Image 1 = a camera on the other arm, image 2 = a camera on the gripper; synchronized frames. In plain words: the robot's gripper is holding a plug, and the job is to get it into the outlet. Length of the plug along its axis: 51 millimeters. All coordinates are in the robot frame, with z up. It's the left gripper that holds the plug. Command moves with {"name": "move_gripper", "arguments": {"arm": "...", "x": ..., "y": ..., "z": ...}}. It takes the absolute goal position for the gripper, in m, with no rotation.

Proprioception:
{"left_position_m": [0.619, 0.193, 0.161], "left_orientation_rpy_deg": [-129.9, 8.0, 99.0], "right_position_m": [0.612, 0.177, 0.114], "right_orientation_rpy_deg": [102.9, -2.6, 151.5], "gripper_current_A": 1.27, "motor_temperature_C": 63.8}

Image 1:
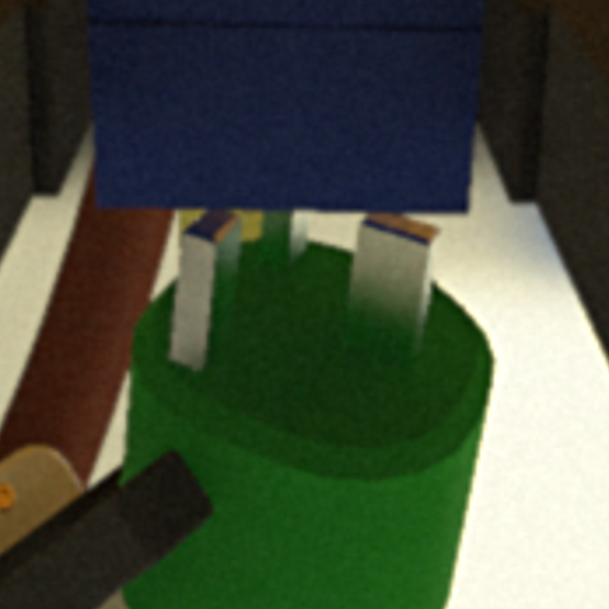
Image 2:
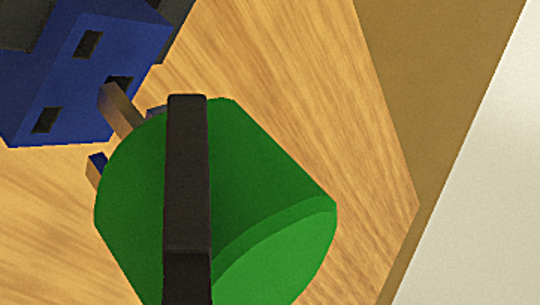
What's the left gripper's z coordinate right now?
0.161 m
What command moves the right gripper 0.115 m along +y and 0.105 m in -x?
{"name": "move_gripper", "arguments": {"arm": "right", "x": 0.507, "y": 0.292, "z": 0.114}}
